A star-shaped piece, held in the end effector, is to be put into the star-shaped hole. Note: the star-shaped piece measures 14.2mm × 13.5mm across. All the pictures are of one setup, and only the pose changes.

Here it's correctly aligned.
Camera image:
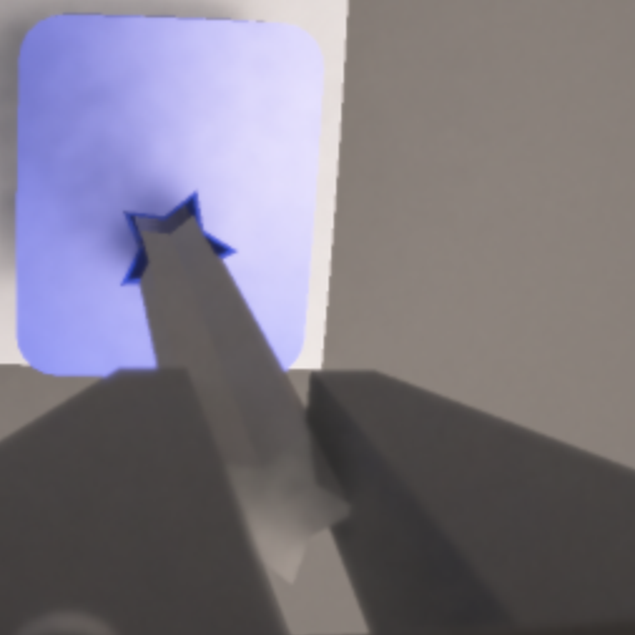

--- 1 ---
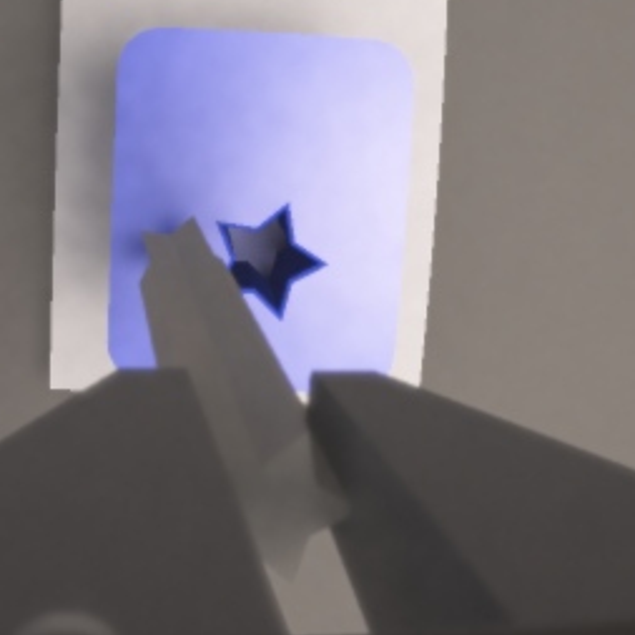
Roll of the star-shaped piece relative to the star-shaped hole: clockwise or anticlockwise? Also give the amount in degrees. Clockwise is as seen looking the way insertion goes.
0.3° anticlockwise
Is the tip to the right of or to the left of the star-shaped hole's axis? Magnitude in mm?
15 mm left
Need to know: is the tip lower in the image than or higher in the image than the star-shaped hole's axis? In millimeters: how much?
1 mm higher
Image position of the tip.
x=177, y=258
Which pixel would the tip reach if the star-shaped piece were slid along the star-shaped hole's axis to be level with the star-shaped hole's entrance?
x=178, y=251
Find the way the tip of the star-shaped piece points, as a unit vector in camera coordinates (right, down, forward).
[-0.05, -0.28, 0.96]

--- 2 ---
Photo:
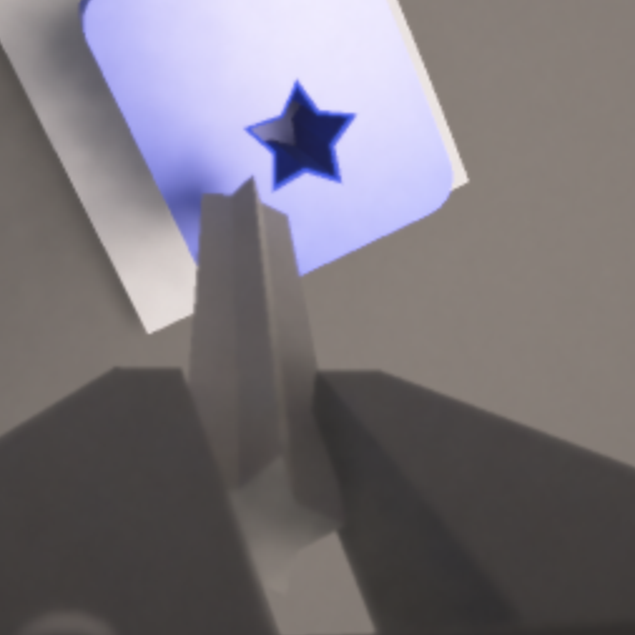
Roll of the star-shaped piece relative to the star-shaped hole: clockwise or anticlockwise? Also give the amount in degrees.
20.4° clockwise
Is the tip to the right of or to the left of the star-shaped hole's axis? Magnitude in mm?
13 mm left
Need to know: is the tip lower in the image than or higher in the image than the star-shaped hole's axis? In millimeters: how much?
10 mm lower
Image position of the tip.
x=241, y=217
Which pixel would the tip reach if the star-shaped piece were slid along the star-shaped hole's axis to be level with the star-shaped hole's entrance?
x=227, y=197
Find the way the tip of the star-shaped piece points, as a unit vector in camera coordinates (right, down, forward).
[0.07, -0.37, 0.93]

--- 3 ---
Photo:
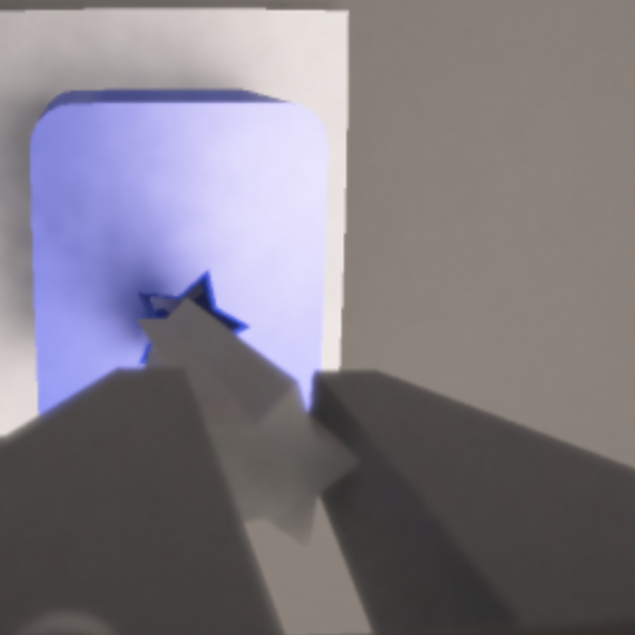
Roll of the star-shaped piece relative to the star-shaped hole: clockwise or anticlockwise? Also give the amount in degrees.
4.1° anticlockwise
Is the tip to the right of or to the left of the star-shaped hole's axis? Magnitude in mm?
3 mm left
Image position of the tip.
x=176, y=341
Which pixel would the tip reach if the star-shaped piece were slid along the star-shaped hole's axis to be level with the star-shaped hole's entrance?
x=171, y=328
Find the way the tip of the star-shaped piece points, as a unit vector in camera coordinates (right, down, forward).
[-0.06, -0.09, 0.99]

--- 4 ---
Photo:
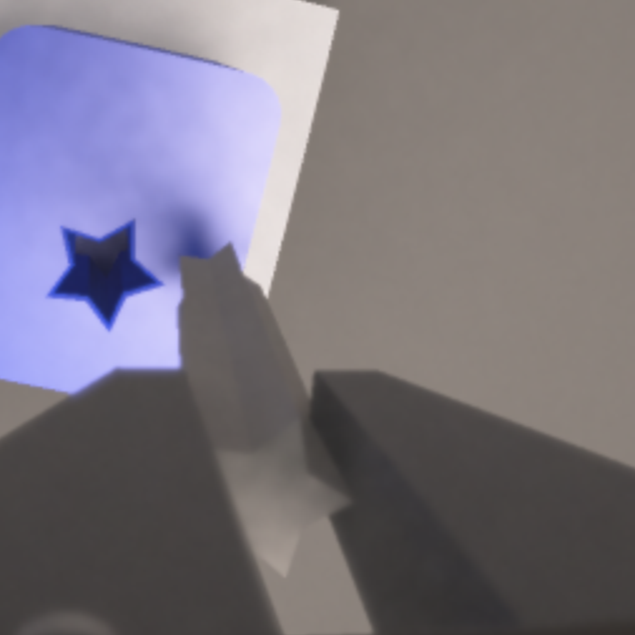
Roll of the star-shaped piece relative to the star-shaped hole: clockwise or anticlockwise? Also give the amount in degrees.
10.7° anticlockwise
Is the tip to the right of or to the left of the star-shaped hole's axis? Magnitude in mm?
18 mm right
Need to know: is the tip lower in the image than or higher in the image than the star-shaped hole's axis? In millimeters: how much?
0 mm
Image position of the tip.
x=214, y=283
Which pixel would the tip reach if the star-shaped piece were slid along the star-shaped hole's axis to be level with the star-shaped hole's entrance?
x=209, y=270
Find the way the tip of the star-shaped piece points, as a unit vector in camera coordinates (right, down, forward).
[0.02, -0.22, 0.97]

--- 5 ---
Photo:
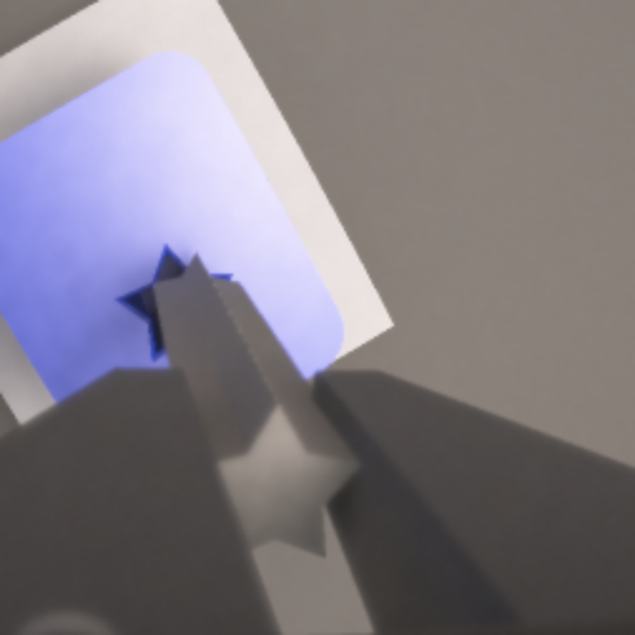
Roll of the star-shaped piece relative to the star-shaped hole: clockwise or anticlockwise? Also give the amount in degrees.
11.0° clockwise
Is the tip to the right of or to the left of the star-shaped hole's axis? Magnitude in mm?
2 mm right
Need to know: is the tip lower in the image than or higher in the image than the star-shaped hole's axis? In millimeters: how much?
2 mm higher
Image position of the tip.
x=196, y=296
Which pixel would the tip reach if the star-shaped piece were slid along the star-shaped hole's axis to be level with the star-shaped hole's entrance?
x=192, y=291
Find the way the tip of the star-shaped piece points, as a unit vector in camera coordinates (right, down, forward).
[-0.02, -0.19, 0.98]

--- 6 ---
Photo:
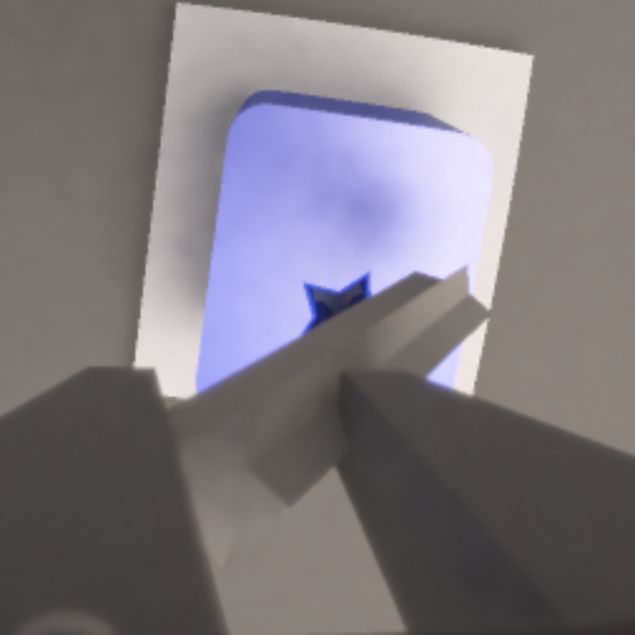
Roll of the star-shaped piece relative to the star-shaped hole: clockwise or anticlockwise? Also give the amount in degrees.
2.5° anticlockwise
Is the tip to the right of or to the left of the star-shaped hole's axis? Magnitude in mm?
15 mm right
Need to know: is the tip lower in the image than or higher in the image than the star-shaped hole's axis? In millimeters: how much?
11 mm higher
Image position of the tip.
x=447, y=304
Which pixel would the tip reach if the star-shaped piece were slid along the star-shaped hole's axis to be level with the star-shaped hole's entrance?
x=423, y=264
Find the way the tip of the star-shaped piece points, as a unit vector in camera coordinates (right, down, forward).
[0.48, -0.18, 0.86]

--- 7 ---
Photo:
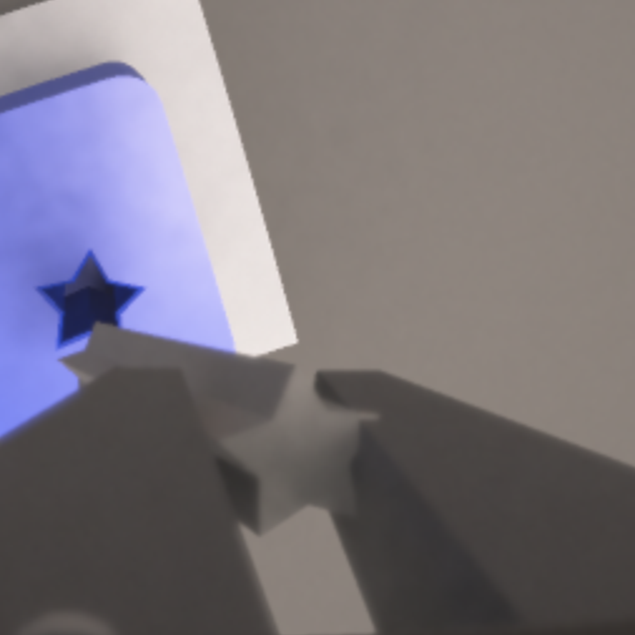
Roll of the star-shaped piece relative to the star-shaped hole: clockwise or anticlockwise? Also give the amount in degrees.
5.1° anticlockwise
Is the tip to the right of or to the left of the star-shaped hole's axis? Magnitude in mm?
1 mm right
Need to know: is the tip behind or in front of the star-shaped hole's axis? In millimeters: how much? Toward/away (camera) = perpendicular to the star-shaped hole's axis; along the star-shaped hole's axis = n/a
4 mm behind
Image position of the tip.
x=101, y=367
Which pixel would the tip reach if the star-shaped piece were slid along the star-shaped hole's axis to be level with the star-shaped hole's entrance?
x=98, y=323
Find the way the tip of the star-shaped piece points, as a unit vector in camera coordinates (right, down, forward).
[-0.22, -0.03, 0.98]
